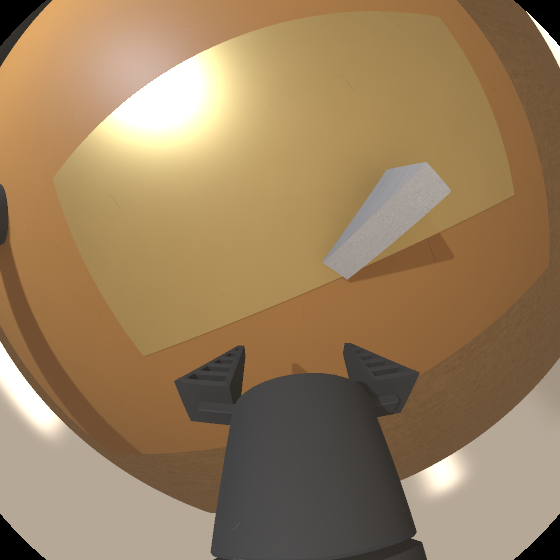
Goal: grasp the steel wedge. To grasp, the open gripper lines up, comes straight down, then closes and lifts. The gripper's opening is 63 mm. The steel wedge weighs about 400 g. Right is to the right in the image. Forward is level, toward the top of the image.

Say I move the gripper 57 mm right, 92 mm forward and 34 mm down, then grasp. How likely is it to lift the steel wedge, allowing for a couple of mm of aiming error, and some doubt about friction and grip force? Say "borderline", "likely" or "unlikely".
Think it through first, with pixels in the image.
Open fingertips: [333, 197] and [414, 205]
Their height above the table: 7 mm
Way in: clear.
The fingers overlap it by 38 mm from their tips.
Width at the pads: 37 mm
Once gripped, the pads press on it head-on.
Weight: about 400 g
Center of mass: [387, 212], 9 mm horizontally from the middle of where it's gripped
The pads can hold that.
Answer: likely
